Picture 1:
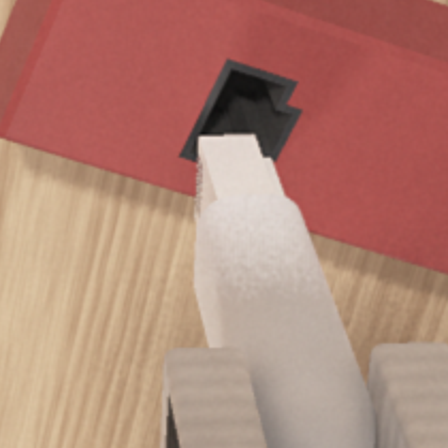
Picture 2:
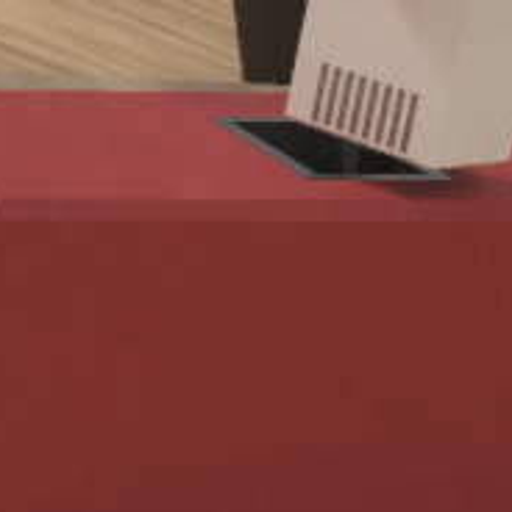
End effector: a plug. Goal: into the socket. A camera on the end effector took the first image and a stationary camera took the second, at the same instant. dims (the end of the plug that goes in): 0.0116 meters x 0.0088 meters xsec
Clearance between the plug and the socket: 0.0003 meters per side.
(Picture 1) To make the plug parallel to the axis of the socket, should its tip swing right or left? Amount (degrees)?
1 degree right

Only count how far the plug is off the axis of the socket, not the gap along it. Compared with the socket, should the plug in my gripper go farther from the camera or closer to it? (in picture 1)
It should go closer to the camera.

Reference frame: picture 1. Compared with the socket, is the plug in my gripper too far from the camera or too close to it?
It's too far from the camera.

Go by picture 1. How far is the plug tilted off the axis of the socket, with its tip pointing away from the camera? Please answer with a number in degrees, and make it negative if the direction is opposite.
-2

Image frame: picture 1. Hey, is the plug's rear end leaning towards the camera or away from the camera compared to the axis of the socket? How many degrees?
2 degrees away

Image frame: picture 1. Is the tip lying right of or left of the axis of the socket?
left

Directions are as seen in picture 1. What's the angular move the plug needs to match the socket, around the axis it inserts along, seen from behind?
21 degrees clockwise

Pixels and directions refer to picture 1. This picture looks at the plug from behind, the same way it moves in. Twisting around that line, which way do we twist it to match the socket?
Clockwise.
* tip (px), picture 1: (223, 175)
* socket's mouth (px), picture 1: (237, 119)
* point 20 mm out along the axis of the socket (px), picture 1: (267, 211)
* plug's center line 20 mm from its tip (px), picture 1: (254, 275)
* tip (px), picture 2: (395, 140)
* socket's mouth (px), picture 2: (327, 148)
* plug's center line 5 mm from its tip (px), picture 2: (412, 58)
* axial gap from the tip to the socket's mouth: 2.3 mm
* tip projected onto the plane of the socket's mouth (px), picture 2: (388, 177)
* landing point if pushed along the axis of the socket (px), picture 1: (220, 165)

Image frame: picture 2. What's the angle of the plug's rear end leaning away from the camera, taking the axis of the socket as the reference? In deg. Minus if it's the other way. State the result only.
0
